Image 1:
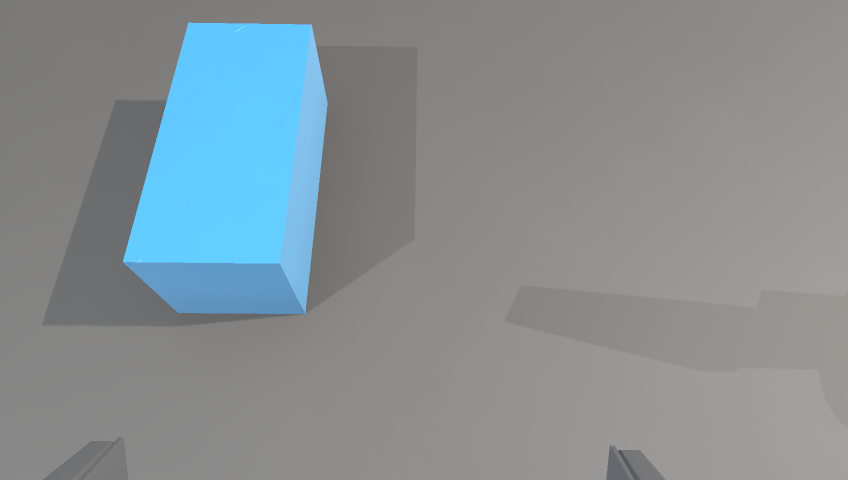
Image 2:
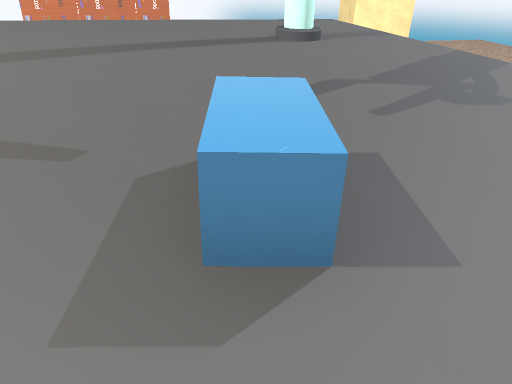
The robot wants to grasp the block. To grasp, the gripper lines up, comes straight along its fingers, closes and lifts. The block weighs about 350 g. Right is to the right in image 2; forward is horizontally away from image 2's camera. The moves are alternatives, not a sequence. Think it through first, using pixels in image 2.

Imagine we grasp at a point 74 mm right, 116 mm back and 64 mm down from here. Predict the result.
Open fingertips: [175, 96] and [354, 100]
Their height above the table: 52 mm
Way in: clear.
The fingers overlap it by 8 mm from their tips.
Width at the pads: 56 mm
Once gripped, the pads press on it head-on.
Weight: about 350 g
Center of mass: [263, 154]
The pads can hold that.
Answer: It's held firmly, and lifts cleanly.

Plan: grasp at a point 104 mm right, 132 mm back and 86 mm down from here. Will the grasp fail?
Open fingertips: [229, 145] and [410, 148]
Their height above the table: 31 mm
Way in: a finger hits the block at [230, 89].
Answer: Yes.

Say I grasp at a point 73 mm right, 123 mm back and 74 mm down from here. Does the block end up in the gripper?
Open fingertips: [174, 117] and [354, 120]
Their height above the table: 43 mm
Way in: clear.
The fingers overlap it by 21 mm from their tips.
Width at the pads: 56 mm
Once gripped, the pads press on it head-on.
Weight: about 350 g
Center of mass: [263, 154]
The pads can hold that.
Answer: Yes

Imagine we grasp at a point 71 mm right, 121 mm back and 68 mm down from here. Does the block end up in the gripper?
Open fingertips: [169, 105] and [350, 109]
Their height above the table: 49 mm
Way in: clear.
The fingers overlap it by 13 mm from their tips.
Width at the pads: 57 mm
Once gripped, the pads press on it head-on.
Weight: about 350 g
Center of mass: [263, 154]
The pads can hold that.
Answer: Yes.

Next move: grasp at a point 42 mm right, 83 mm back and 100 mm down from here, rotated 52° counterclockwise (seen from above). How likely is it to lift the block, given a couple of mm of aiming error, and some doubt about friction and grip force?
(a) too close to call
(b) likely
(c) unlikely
Open fingertips: [157, 158] and [260, 117]
Their height above the table: 17 mm
Way in: clear.
The fingers overlap it by 13 mm from their tips.
They only catch its edge, so the first finger pushes it aside.
Answer: c

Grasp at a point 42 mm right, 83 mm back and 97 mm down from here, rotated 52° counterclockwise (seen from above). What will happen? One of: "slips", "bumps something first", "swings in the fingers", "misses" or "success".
Open fingertips: [156, 155] and [259, 114]
Their height above the table: 19 mm
Way in: clear.
The fingers overlap it by 14 mm from their tips.
They meet a corner or a slope.
That's too steep for friction to hold.
Answer: slips
